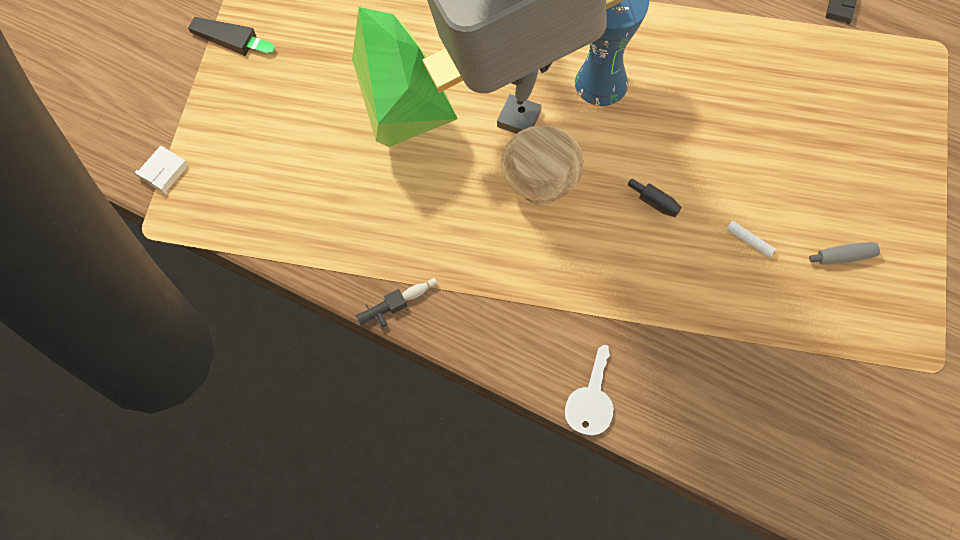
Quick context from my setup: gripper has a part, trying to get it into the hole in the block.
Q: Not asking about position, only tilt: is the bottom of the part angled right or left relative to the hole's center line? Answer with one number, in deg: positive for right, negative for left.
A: -10.3

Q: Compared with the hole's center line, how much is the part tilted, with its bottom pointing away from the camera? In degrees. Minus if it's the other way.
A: -5.2

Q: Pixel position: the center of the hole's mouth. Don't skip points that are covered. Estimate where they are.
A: (521, 109)

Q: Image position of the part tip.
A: (519, 102)

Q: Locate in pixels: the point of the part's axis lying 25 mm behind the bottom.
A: (527, 77)

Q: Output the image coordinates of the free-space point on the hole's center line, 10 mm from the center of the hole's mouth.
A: (521, 101)

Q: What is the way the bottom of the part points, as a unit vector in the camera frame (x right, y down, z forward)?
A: [-0.15, 0.45, 0.88]

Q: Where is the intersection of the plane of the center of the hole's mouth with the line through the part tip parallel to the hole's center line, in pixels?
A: (519, 110)

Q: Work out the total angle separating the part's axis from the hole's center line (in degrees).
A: 11.5°
